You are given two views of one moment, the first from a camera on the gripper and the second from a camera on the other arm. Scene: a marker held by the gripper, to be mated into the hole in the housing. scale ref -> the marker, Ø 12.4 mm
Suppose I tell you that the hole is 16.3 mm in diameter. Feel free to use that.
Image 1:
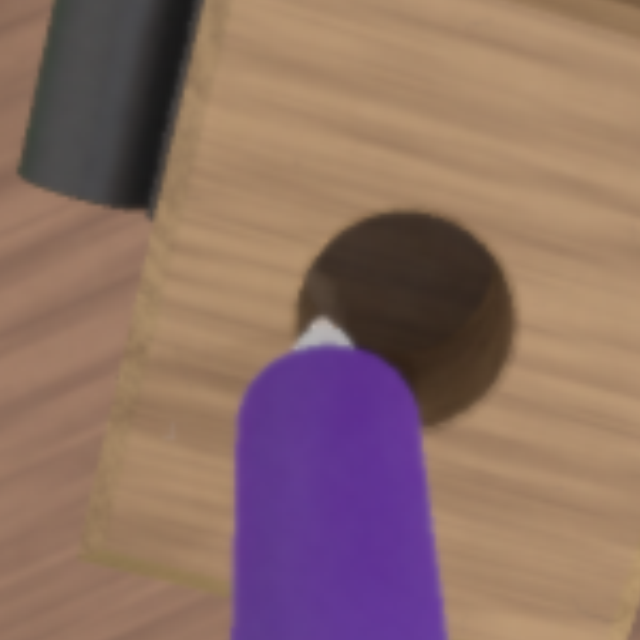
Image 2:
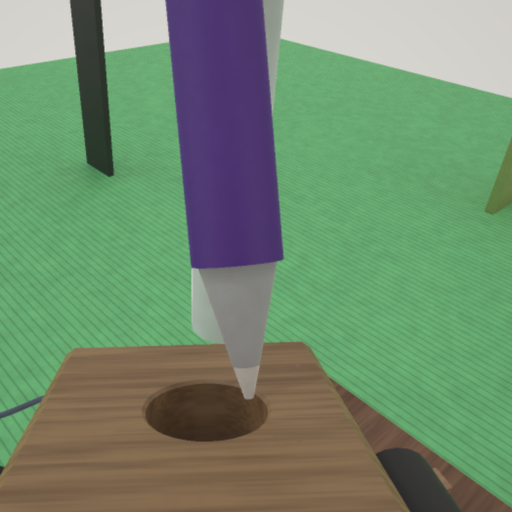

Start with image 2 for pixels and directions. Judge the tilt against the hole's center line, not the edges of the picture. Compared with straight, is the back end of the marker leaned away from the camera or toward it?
Away from the camera
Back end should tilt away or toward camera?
toward
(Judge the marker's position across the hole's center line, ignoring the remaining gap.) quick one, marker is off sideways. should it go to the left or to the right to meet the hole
to the left
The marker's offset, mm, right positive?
5.8 mm
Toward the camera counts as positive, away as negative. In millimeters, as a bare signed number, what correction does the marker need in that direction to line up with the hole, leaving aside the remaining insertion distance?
2.2
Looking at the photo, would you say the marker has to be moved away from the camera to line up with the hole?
No
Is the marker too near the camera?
No
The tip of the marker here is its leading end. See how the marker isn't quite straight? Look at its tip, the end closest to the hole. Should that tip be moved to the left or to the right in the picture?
Left
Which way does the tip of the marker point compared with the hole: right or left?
Right
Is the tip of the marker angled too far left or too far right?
Too far right
